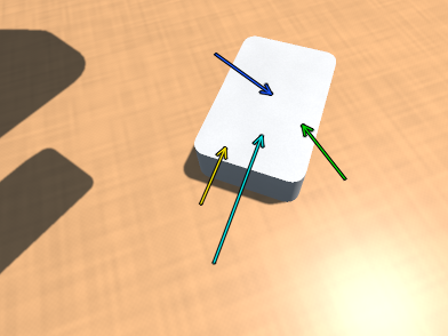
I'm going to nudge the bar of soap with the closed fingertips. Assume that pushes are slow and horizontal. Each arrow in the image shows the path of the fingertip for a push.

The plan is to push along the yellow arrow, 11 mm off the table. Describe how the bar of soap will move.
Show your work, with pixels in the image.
The push goes from (200, 203) to (225, 148).
In the image, it goes mostly up.
The center of mass is at (269, 111).
The push's line passes left of the center of mass.
Pushing up, left of the center of mass, turns it clockwise.
Answer: It slides, and turns clockwise by about 10° (seen from above).
